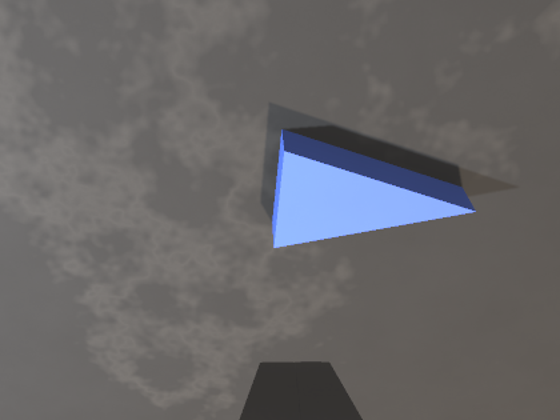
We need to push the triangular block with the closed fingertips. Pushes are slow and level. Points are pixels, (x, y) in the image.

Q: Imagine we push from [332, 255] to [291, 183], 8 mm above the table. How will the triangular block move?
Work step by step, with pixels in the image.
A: In the image, it goes mostly up.
The center of mass is at [341, 192].
The push's line passes left of the center of mass.
Pushing up, left of the center of mass, turns it clockwise.
Answer: It slides, and turns clockwise by about 35° (seen from above).
